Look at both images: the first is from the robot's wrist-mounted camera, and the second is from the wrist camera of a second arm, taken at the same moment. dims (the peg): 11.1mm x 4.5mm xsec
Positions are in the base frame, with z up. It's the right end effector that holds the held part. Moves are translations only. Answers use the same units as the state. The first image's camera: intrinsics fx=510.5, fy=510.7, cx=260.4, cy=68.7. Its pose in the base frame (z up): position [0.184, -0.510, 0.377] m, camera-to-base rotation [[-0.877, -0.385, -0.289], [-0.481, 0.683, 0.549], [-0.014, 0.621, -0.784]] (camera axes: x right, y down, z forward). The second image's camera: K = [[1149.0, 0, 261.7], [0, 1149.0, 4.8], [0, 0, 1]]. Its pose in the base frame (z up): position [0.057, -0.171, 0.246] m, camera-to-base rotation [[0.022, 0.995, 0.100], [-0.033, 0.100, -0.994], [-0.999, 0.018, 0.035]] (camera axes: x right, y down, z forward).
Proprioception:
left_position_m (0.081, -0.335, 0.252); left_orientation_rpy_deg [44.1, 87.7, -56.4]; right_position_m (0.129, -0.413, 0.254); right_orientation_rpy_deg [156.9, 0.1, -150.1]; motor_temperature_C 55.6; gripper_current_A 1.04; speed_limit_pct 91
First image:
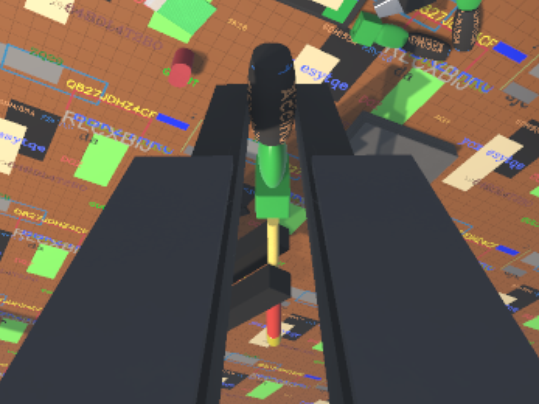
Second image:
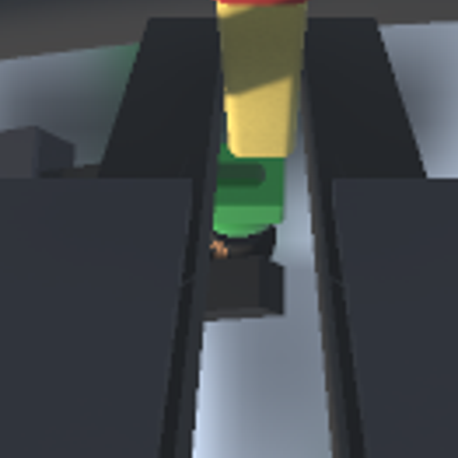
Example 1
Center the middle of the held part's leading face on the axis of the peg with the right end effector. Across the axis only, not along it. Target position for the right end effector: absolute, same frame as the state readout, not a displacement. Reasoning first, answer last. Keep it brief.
Now at (0.129, -0.413, 0.254)
Move by (0.000, 0.000, -0.005)
x: 0.129 + 0.000 = 0.129
y: -0.413 + 0.000 = -0.413
z: 0.254 - 0.005 = 0.249
=> (0.129, -0.413, 0.249)
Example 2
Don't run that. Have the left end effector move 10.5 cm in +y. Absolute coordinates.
(0.081, -0.230, 0.252)
